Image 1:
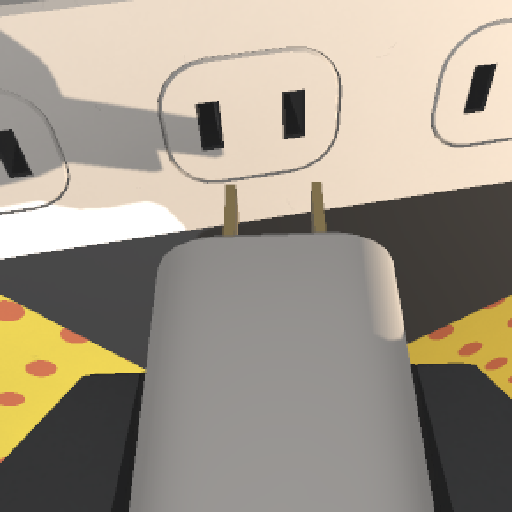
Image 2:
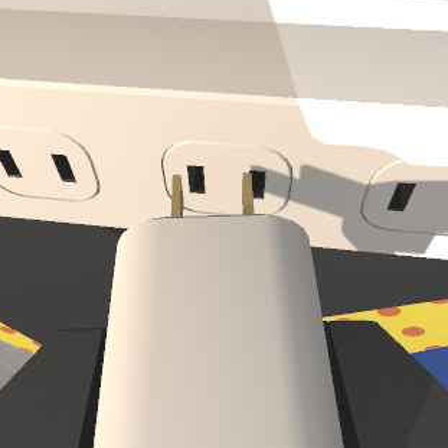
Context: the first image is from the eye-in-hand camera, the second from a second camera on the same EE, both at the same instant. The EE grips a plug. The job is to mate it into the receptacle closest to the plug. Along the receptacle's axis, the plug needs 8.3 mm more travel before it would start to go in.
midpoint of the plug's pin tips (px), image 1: (274, 196)
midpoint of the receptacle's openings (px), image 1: (252, 121)
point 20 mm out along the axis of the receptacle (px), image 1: (276, 212)
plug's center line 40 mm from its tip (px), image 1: (279, 446)
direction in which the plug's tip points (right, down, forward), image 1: [-0.02, -0.83, 0.56]
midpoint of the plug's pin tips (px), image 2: (212, 184)
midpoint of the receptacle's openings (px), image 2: (226, 182)
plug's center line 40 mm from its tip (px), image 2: (216, 389)
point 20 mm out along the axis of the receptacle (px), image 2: (212, 261)
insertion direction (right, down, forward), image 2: [0.14, -0.84, 0.52]
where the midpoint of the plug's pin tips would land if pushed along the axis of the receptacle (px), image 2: (218, 153)
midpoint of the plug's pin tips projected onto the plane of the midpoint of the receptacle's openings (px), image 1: (265, 162)

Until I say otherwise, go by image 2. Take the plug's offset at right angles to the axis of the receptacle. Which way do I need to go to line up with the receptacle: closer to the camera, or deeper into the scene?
Deeper into the scene.

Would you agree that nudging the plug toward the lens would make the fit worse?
Yes

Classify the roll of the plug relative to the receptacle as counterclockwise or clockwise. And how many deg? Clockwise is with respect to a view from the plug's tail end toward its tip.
0°

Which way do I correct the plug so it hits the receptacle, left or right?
right

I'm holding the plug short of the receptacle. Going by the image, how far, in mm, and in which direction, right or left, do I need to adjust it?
2.7 mm, right

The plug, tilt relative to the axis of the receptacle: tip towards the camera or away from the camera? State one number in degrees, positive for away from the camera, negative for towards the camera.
4

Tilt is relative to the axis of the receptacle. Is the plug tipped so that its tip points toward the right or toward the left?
Its tip points toward the left.

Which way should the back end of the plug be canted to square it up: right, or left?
It should be canted left.

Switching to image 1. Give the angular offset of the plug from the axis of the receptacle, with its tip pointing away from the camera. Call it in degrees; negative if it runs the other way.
-1
